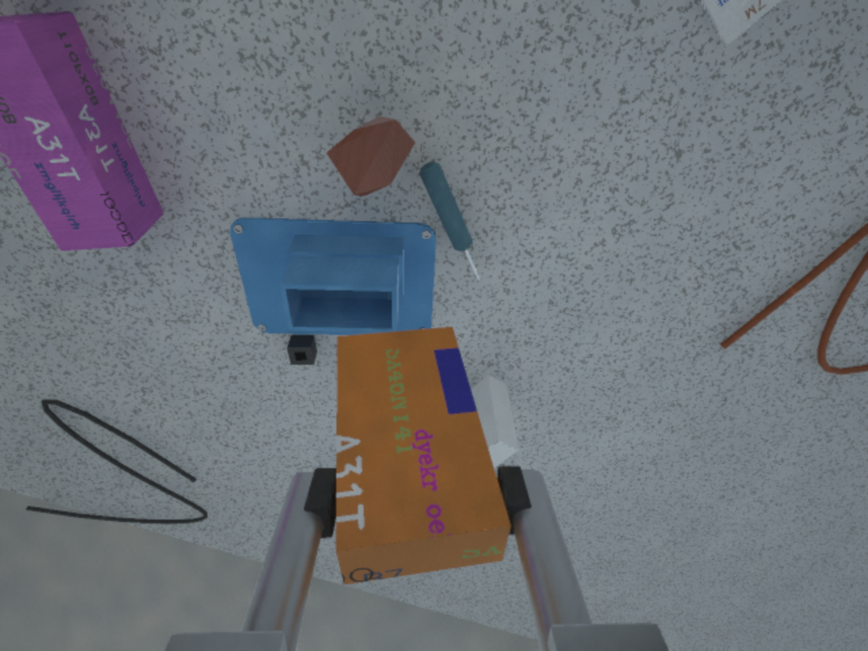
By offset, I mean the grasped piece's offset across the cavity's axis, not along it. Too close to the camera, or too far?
Too close.

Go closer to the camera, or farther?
Farther.

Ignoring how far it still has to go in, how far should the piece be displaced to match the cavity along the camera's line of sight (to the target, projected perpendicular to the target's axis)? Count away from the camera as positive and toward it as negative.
+8.9 mm

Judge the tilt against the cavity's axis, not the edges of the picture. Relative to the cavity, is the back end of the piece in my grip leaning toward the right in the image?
Yes

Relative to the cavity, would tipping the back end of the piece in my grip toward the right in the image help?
No

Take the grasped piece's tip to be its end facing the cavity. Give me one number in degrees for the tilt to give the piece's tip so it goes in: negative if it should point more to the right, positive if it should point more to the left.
-8°

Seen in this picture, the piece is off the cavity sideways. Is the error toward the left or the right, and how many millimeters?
Toward the right, 27.5 mm

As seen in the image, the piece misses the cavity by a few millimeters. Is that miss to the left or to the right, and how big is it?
To the right, 27.5 mm

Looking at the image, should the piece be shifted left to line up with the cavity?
Yes
